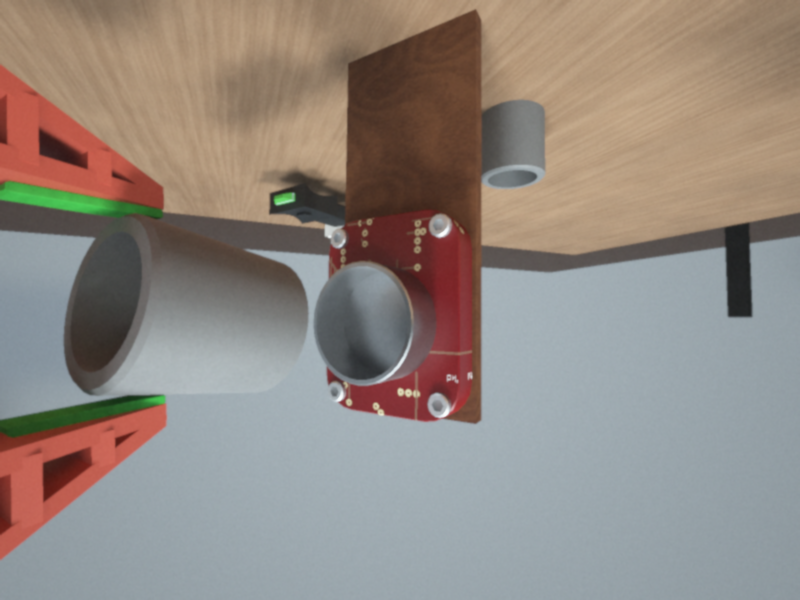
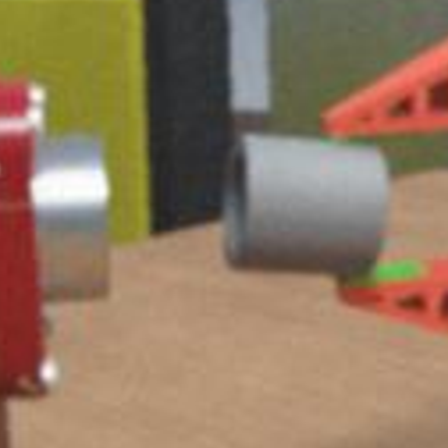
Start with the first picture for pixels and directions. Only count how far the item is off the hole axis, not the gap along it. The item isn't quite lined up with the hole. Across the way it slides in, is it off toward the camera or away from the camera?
away

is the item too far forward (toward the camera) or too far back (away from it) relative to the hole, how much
too far back, 5.7 mm

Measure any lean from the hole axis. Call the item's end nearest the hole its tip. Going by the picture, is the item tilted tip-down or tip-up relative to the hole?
tip-down
